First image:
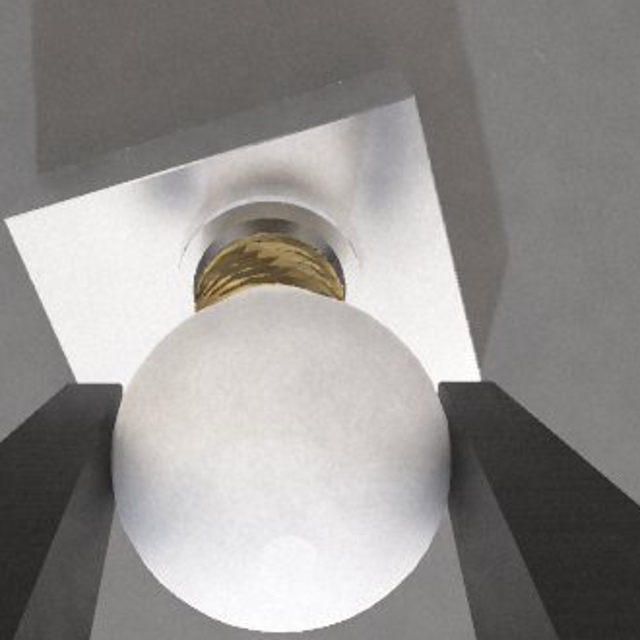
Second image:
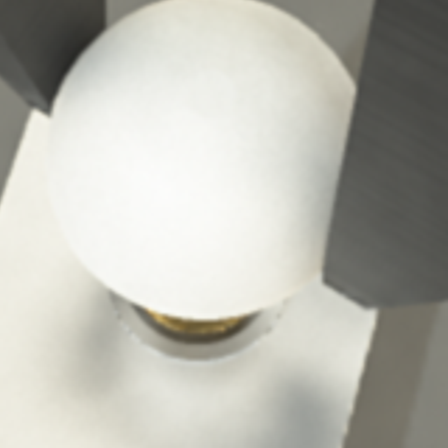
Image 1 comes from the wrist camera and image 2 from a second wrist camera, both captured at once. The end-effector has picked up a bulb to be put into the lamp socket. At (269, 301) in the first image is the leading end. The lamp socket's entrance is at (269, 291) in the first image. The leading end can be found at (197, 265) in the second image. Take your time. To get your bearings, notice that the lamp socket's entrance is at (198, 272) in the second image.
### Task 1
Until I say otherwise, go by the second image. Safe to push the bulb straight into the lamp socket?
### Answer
Yes. It's lined up and straight, so push it straight in.
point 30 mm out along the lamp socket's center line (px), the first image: (269, 366)
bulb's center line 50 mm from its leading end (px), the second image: (204, 167)
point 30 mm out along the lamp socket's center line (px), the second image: (195, 221)
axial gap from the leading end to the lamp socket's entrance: 4.5 mm
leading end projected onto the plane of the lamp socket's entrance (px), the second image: (198, 272)
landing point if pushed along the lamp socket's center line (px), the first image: (269, 291)
